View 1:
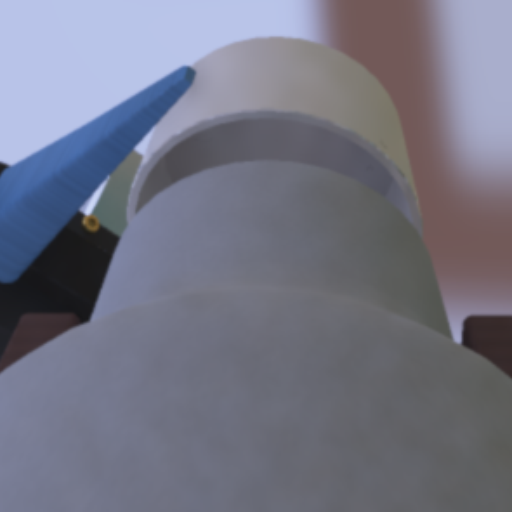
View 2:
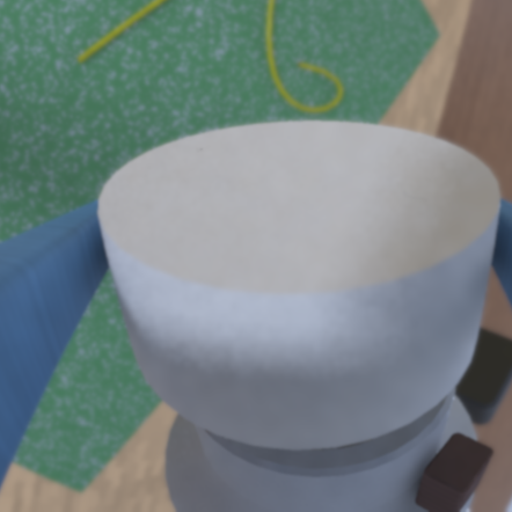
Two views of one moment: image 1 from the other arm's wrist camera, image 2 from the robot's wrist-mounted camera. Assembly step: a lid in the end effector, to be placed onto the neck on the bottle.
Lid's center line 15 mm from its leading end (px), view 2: [300, 239]

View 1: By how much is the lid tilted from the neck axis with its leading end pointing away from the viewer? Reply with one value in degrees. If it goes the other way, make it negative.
2.1

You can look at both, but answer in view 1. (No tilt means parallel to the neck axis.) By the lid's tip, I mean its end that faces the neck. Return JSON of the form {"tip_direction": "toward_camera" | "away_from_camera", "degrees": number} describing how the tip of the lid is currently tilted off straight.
{"tip_direction": "away_from_camera", "degrees": 2.1}
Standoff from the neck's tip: 16.1 mm
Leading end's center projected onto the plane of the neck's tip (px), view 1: [269, 311]

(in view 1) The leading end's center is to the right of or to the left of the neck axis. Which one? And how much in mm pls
0.4 mm left
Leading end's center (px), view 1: [272, 234]
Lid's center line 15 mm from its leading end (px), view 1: [276, 178]
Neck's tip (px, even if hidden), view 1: [272, 291]
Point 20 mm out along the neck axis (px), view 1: [275, 201]
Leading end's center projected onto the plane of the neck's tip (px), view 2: [306, 371]
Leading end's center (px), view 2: [303, 312]
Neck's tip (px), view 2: [319, 357]

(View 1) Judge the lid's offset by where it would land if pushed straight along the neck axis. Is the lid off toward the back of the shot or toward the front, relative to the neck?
Toward the back
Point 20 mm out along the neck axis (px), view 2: [318, 281]
